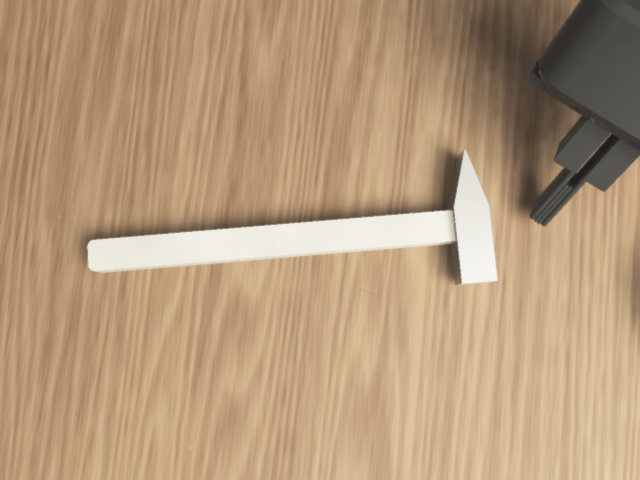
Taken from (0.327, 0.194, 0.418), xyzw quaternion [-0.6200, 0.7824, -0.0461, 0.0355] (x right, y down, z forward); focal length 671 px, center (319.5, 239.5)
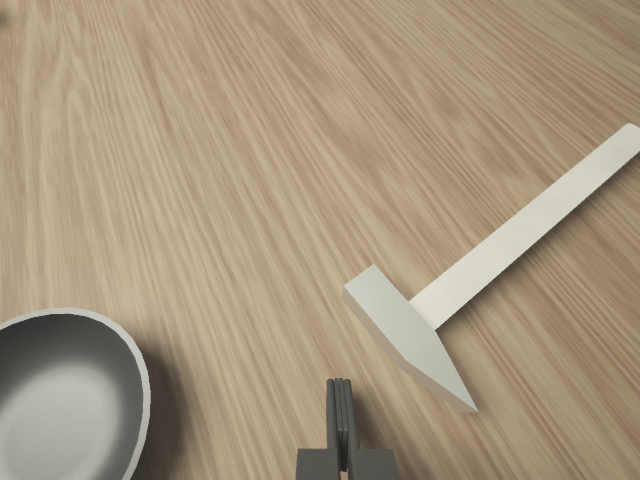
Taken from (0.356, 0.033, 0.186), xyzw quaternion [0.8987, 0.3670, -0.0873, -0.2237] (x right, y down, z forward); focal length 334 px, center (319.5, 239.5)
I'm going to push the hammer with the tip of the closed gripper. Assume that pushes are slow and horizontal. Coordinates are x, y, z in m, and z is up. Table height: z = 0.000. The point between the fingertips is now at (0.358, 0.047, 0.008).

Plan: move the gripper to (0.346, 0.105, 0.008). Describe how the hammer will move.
It slides, and turns clockwise by about 15° (seen from above).

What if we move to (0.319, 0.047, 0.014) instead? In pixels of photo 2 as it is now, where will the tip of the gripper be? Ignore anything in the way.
(282, 336)

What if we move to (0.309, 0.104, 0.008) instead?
(344, 255)

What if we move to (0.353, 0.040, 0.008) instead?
(321, 398)

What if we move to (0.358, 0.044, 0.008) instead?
(335, 399)

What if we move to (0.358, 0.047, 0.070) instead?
(348, 385)
